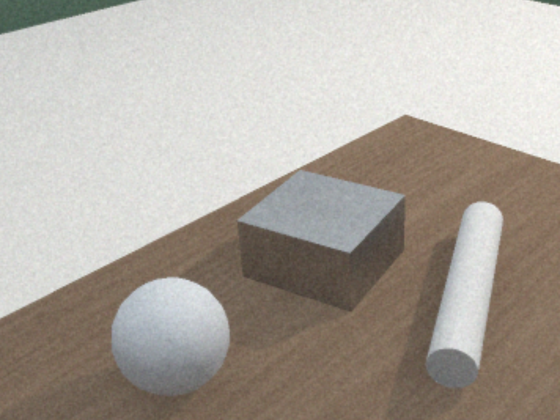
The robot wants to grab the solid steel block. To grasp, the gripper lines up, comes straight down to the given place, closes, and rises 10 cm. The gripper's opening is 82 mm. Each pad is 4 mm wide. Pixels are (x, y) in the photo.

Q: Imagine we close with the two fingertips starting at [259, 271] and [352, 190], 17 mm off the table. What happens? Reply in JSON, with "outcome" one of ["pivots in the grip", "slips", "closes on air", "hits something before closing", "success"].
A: {"outcome": "success"}
